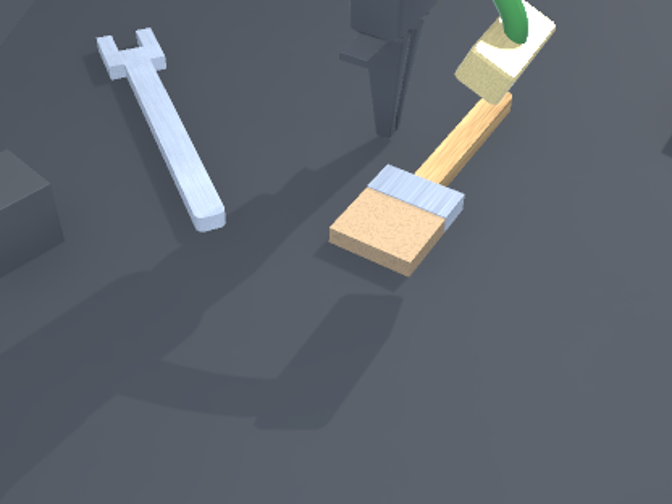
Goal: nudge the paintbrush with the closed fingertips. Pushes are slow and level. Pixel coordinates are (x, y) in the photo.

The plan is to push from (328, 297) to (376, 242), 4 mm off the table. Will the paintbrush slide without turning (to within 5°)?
Yes
